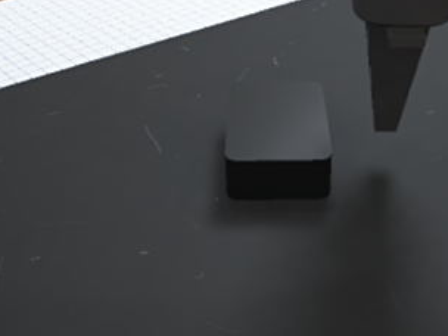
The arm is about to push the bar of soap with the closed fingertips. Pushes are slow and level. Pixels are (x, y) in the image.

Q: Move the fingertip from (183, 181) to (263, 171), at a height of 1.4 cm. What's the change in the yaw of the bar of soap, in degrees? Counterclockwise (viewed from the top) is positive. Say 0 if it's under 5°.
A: 23

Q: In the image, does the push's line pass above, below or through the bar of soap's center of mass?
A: Below it

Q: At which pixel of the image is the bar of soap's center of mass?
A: (277, 136)

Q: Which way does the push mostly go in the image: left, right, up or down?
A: right
